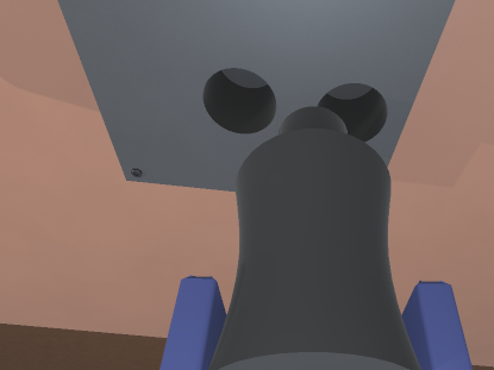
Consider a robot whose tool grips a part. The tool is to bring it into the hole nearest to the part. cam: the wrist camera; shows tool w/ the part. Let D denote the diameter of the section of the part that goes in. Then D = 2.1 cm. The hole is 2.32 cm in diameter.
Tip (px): (312, 137)
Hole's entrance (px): (350, 116)
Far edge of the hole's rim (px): (349, 145)
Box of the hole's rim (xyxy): [314, 83, 387, 145]
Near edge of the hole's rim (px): (352, 83)
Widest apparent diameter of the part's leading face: 66 px
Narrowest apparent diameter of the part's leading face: 57 px
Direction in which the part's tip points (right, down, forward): [0.02, -0.81, 0.58]
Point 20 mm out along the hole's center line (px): (352, 160)
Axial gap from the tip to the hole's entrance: 13.1 mm
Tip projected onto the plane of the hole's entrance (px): (313, 109)
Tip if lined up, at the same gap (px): (352, 144)
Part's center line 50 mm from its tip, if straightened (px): (308, 280)

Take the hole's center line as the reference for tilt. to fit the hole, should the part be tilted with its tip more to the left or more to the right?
right

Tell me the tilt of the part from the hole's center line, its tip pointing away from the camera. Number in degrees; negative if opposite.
+4

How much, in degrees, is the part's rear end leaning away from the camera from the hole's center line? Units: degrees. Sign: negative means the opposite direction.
-4

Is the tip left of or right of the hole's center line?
Left

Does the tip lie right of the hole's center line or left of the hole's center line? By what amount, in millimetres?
Left, 11.9 mm

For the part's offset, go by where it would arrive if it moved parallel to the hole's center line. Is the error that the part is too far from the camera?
No

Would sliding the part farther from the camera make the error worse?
No
